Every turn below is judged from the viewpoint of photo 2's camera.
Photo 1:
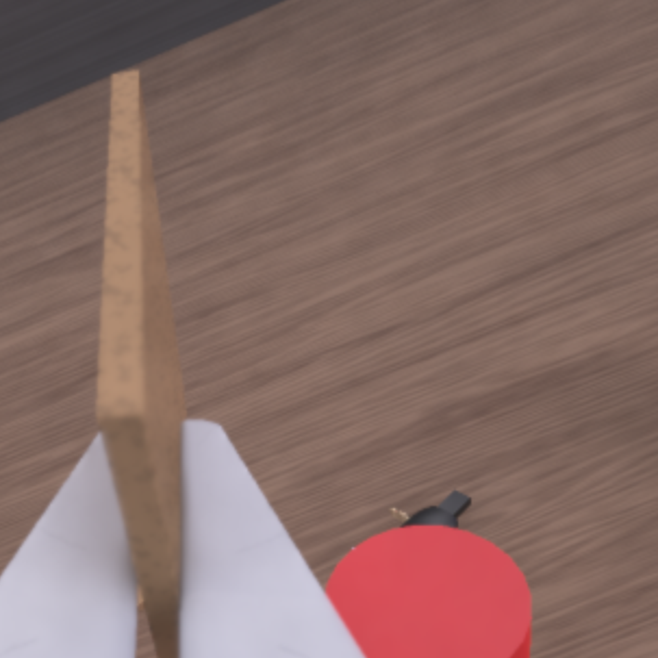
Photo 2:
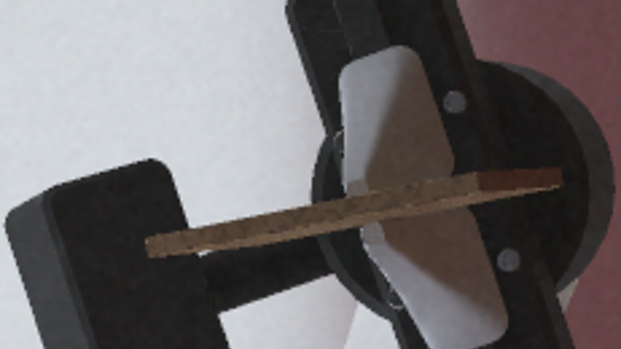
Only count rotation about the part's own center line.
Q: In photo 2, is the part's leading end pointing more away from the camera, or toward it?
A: toward
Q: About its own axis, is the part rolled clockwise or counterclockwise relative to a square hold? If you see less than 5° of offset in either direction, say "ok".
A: clockwise
